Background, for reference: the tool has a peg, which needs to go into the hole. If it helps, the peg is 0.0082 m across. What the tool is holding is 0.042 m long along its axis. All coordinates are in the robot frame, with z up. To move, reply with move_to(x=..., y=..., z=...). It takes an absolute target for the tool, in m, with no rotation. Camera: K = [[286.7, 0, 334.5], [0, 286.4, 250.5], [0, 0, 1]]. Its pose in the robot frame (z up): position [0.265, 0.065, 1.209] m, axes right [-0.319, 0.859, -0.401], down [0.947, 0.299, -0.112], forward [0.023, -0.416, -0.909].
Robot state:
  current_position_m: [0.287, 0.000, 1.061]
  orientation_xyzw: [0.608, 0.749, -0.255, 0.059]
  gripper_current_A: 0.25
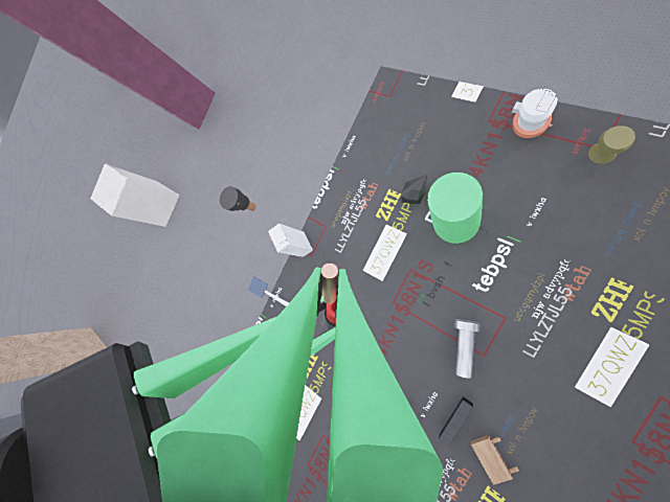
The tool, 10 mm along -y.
move_to(x=0.287, y=-0.010, z=1.061)
